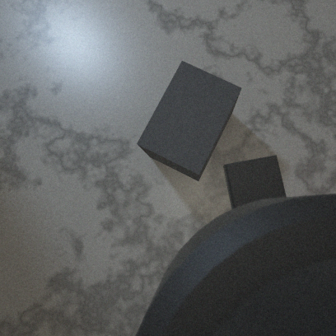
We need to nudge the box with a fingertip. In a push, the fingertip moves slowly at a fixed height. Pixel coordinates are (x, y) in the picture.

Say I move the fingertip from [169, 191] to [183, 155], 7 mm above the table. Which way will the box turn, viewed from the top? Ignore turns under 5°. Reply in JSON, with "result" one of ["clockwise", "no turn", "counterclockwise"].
{"result": "no turn"}
